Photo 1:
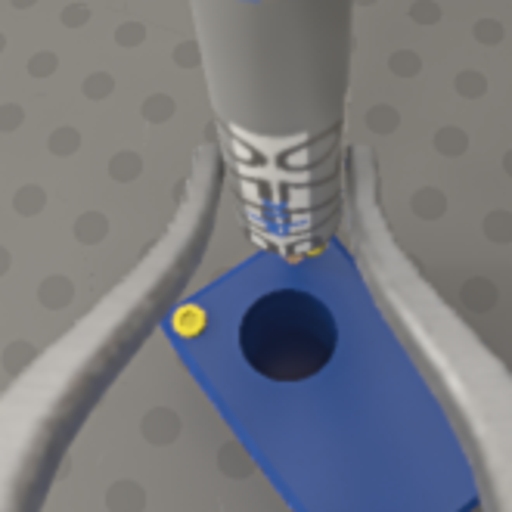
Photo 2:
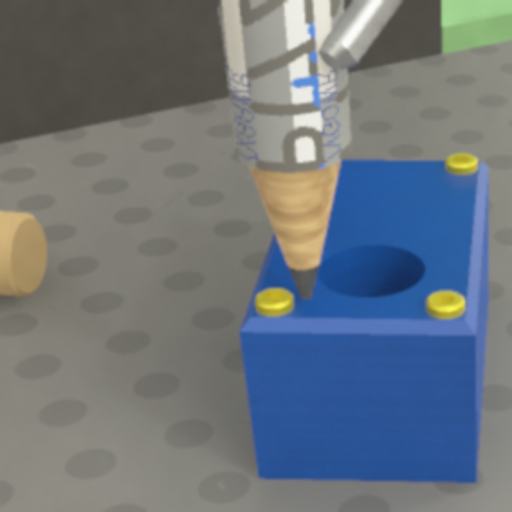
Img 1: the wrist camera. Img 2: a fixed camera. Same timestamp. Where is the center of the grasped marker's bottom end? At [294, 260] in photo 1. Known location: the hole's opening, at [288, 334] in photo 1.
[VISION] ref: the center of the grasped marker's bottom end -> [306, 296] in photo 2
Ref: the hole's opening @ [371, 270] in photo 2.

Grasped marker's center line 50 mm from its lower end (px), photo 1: [284, 148]
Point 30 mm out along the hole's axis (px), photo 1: [281, 286]
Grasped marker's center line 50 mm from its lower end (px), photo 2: [282, 12]
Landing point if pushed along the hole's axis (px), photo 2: [306, 302]
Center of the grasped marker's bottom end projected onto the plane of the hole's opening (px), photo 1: [294, 262]
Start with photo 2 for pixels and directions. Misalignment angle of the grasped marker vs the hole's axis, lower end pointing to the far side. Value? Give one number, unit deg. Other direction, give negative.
-1
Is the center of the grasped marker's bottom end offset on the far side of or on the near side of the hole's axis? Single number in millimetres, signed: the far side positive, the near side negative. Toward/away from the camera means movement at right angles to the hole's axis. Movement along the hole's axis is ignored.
-10
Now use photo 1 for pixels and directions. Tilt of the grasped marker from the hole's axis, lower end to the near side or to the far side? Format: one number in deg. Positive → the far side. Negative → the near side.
+1
